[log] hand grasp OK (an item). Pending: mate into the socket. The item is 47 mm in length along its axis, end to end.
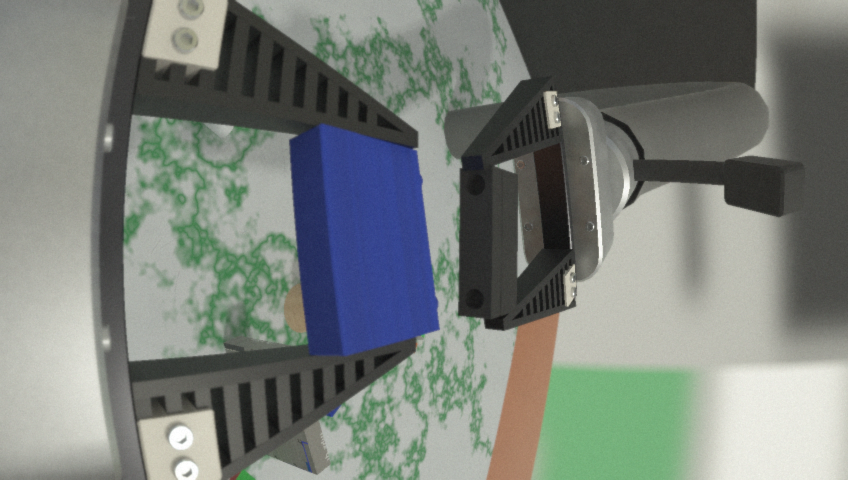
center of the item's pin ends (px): (423, 241)
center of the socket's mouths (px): (475, 242)
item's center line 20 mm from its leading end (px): (383, 241)
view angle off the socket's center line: 27.8°
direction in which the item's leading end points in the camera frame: [0.56, 0.01, 0.83]
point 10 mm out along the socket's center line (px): (460, 241)
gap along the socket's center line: 18.3 mm
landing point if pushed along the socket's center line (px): (452, 242)

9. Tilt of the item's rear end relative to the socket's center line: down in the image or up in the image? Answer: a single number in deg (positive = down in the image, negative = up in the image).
0.0

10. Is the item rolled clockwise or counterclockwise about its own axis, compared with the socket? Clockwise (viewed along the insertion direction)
counterclockwise

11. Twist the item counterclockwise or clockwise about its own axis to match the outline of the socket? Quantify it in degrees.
9.5° clockwise

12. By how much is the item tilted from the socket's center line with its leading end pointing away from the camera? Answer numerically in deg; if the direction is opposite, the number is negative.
0.0

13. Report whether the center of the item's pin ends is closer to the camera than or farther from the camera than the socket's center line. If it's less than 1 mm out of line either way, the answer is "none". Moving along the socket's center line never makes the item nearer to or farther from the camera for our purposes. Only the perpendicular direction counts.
farther

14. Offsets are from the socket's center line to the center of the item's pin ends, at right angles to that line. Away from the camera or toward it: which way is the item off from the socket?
away

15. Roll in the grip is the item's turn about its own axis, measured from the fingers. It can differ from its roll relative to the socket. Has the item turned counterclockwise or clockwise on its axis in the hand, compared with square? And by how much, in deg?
9.5° counterclockwise
